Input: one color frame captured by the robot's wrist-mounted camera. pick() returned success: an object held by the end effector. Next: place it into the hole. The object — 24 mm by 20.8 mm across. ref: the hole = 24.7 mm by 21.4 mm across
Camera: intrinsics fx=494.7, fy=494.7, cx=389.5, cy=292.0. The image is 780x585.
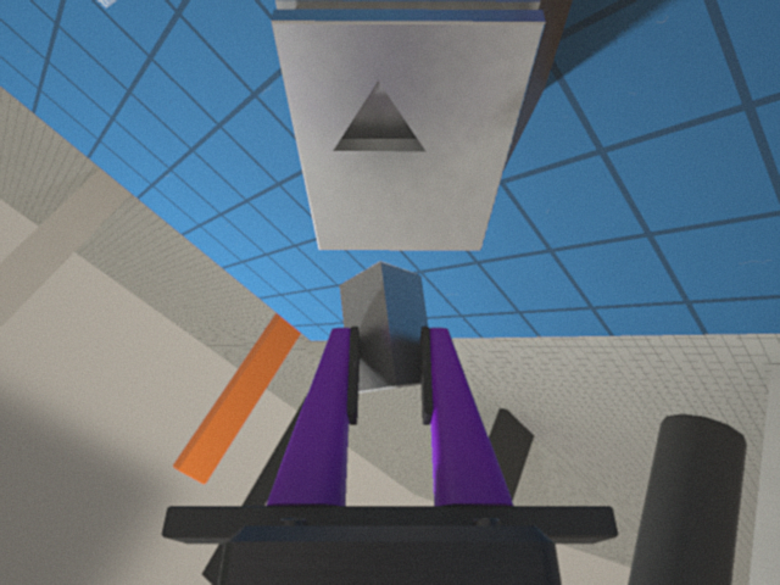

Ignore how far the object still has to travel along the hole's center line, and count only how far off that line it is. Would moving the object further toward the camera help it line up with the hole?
Yes
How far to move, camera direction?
29.0 mm toward the camera.
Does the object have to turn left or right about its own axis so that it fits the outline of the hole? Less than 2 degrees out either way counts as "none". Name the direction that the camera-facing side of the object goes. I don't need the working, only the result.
none
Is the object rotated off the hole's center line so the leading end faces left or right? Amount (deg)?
left, 8 degrees
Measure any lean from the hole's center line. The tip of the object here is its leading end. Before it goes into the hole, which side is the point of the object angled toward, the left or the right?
It's angled toward the left.
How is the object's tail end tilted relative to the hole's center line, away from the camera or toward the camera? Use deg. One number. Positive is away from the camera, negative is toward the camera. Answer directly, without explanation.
18
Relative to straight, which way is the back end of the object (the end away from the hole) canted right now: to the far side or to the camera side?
Far side
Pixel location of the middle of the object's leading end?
(380, 273)
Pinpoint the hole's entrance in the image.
(379, 130)
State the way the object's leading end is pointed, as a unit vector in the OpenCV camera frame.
[-0.13, -0.97, 0.20]
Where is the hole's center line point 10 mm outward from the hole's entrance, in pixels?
(378, 159)
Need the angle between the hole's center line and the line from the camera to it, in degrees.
42 degrees
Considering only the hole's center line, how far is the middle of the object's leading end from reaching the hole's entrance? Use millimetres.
24.0 mm
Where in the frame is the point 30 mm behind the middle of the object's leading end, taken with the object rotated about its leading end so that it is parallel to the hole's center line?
(379, 376)
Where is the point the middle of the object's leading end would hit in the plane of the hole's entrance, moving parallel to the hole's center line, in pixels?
(381, 205)
